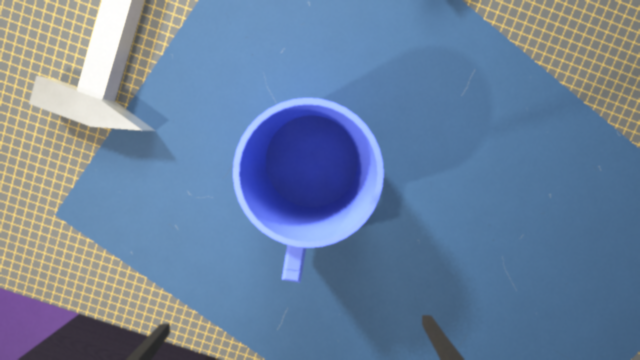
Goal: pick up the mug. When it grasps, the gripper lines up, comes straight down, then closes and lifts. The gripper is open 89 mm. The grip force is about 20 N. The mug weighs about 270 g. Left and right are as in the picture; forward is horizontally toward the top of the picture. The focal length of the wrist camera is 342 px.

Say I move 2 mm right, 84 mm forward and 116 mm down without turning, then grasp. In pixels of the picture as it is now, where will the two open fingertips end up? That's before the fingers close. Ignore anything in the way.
(241, 110) and (376, 106)

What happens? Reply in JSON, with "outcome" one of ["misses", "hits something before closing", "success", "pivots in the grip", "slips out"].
{"outcome": "slips out"}
